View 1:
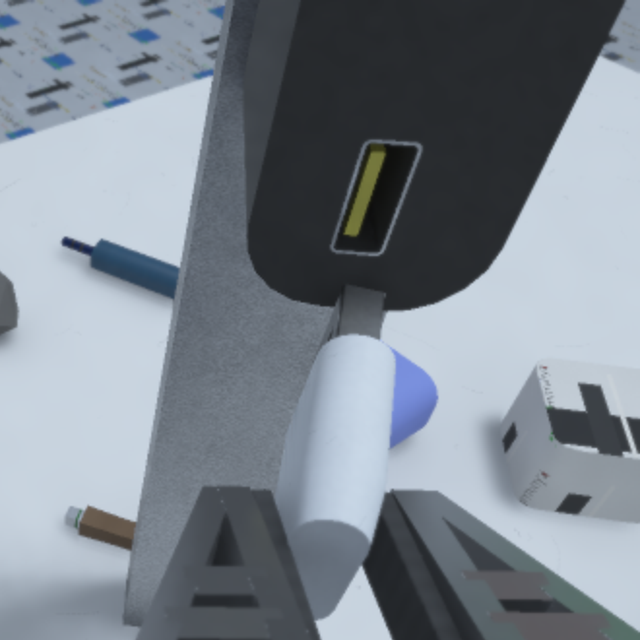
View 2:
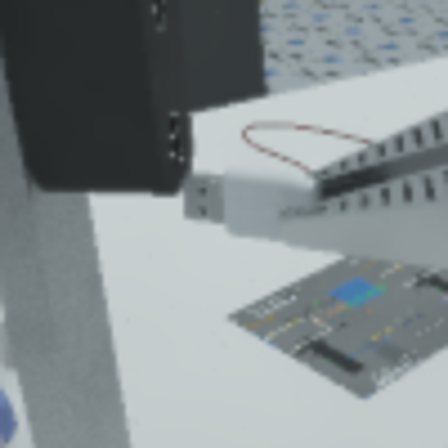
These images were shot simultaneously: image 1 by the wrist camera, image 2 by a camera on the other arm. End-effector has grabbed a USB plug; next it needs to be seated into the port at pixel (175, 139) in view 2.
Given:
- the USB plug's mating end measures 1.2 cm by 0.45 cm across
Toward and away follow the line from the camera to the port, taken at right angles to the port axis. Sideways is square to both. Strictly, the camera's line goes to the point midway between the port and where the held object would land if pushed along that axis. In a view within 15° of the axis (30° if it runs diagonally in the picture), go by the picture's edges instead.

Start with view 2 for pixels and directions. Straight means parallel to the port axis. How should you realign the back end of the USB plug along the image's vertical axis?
Tilt it up
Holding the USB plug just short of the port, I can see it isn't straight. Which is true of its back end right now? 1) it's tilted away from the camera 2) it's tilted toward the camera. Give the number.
2
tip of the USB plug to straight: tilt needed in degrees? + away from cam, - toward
-9°
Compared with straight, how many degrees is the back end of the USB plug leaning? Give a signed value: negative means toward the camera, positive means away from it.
-9°
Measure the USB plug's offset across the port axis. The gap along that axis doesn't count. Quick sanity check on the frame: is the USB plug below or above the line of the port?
Below
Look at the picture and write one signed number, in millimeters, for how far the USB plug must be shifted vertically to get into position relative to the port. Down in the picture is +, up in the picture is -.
-14.0 mm
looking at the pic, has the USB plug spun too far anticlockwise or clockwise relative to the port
clockwise
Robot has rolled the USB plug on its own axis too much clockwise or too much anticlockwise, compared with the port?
clockwise
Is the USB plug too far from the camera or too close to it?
Too far from the camera, by 8.4 mm.
